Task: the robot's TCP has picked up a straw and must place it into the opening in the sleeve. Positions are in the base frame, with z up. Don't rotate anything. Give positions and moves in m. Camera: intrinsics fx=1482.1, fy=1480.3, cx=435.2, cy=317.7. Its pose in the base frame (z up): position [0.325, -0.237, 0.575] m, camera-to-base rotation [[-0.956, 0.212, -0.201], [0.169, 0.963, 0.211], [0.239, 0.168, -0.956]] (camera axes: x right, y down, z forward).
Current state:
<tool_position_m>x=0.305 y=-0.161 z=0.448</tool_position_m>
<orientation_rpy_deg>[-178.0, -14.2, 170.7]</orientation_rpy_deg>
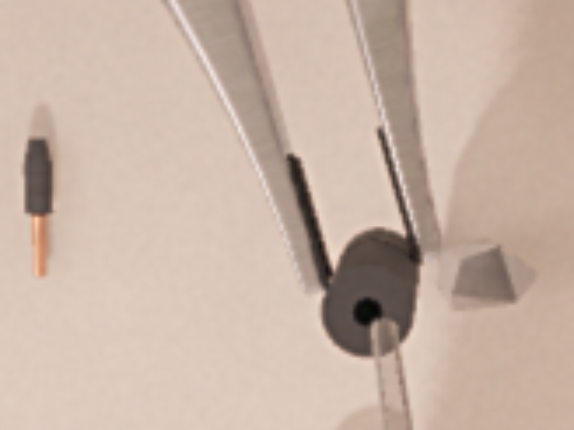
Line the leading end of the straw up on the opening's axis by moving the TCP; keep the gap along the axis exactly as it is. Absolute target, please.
x=0.310 y=-0.159 z=0.447
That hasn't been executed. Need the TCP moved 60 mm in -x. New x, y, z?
x=0.245 y=-0.161 z=0.448
